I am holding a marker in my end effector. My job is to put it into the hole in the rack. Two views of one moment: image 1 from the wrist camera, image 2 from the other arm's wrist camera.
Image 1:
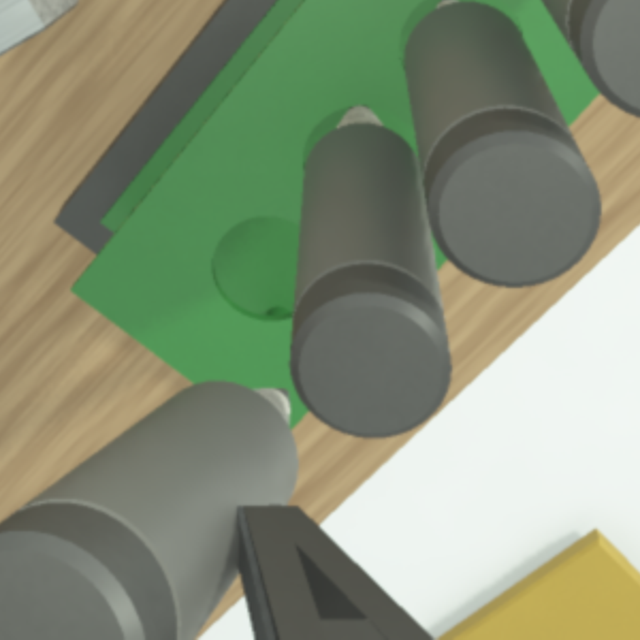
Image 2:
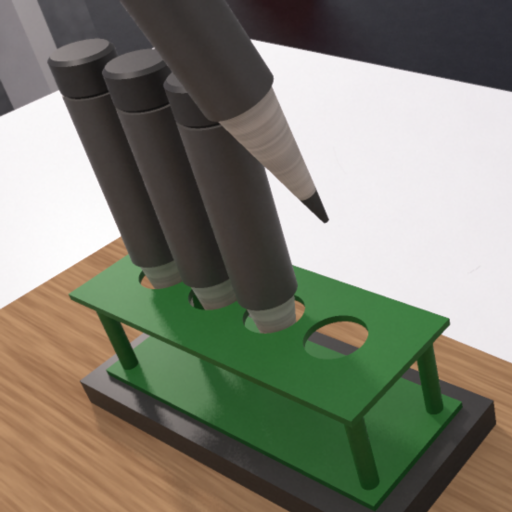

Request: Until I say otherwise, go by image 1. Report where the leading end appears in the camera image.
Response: (283, 394)
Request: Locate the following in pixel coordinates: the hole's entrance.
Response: (268, 269)
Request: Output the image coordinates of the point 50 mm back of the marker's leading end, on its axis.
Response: (194, 485)
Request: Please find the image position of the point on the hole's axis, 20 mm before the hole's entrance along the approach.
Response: (261, 324)
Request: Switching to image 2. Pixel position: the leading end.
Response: (326, 220)
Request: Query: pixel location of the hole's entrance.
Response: (335, 336)
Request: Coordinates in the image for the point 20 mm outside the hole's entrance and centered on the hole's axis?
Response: (319, 274)
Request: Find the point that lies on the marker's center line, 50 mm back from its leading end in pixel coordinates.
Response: (204, 44)
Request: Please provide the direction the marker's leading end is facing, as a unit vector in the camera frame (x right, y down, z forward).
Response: [0.38, 0.64, 0.67]
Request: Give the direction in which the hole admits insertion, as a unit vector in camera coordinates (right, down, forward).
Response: [0.12, 0.80, 0.59]
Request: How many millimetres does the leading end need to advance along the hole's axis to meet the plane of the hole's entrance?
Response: 32.5 mm
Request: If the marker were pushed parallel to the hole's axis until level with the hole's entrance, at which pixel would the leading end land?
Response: (351, 325)
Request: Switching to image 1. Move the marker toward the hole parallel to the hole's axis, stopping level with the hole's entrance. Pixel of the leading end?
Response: (291, 295)
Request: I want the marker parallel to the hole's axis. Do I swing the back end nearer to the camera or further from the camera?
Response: further
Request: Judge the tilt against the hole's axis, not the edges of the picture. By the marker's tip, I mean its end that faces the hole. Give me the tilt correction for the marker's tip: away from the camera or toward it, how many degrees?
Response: Toward the camera, 16°
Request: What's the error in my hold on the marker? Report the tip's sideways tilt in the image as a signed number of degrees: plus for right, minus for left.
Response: 9°
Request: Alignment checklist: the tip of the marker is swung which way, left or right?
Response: right
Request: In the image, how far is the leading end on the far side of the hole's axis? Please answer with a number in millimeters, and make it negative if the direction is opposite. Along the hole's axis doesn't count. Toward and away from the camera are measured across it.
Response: 3.7
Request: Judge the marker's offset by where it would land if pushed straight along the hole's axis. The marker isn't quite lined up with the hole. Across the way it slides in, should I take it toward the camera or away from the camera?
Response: toward
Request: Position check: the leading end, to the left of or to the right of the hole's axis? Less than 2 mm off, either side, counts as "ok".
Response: right
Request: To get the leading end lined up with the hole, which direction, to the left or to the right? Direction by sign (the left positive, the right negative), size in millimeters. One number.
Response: 3.8
